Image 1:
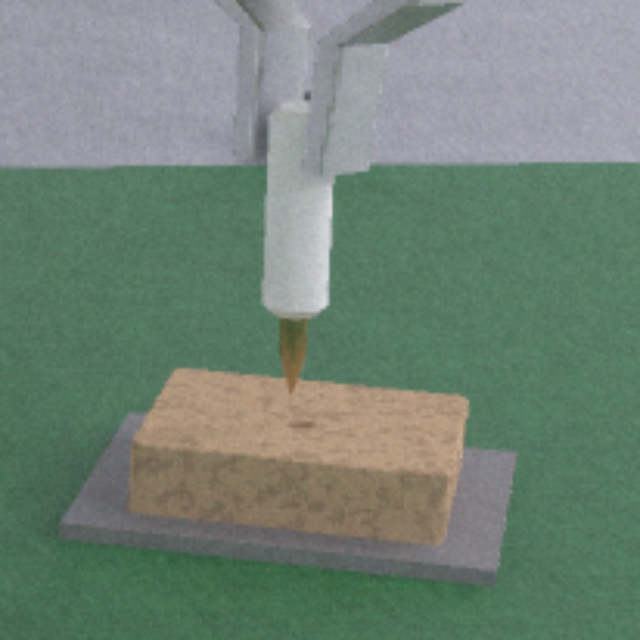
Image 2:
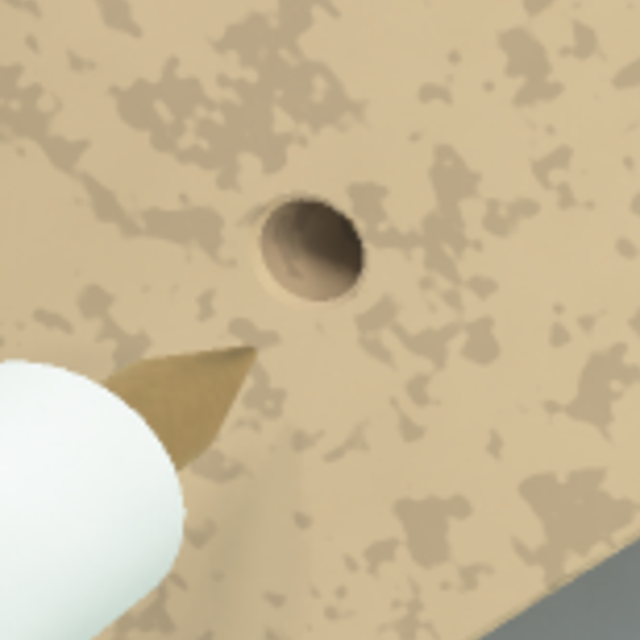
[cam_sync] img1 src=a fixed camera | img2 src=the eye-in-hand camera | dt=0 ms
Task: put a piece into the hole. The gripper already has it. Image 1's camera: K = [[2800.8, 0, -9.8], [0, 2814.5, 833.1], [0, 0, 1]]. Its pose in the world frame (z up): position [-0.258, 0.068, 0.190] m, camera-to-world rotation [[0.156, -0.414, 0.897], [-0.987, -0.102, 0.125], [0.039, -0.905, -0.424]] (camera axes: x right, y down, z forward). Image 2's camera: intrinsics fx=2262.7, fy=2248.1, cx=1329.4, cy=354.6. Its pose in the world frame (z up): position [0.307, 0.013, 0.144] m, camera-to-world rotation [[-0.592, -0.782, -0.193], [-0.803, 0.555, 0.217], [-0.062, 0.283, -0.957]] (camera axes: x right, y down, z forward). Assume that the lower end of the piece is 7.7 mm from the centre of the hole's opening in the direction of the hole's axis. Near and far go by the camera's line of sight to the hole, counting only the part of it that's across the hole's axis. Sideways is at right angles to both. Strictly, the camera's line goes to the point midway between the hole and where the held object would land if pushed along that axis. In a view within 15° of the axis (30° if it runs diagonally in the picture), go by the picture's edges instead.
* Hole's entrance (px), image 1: (299, 424)
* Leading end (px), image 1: (291, 392)
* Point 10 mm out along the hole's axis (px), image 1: (303, 378)
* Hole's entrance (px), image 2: (307, 252)
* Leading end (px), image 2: (249, 352)
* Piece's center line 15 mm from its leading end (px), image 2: (96, 456)
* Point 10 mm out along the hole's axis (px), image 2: (216, 296)
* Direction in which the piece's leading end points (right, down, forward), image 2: [0.06, -0.35, 0.93]
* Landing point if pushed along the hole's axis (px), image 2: (317, 315)
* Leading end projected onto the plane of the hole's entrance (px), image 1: (288, 427)

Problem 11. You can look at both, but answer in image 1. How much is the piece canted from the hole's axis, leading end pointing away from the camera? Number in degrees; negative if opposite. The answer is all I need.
3

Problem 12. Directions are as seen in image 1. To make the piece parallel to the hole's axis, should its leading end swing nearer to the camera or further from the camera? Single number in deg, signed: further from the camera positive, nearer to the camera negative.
-3

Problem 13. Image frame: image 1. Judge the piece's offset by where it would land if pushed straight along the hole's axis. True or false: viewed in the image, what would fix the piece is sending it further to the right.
True

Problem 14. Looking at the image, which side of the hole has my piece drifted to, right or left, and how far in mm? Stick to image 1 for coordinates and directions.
Left, 2.3 mm

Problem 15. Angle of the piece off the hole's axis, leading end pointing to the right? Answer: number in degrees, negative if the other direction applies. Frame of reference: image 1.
2

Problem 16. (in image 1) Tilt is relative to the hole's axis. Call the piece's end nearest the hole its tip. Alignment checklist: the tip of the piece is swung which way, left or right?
right

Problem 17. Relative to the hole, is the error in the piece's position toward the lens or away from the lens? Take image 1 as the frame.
Toward the lens

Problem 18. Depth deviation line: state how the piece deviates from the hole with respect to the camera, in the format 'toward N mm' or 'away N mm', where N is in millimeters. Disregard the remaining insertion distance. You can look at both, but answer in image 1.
toward 3.1 mm

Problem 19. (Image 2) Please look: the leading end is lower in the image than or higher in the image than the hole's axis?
Lower

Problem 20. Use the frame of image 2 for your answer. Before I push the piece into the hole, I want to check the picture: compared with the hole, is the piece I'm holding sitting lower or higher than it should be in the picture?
lower
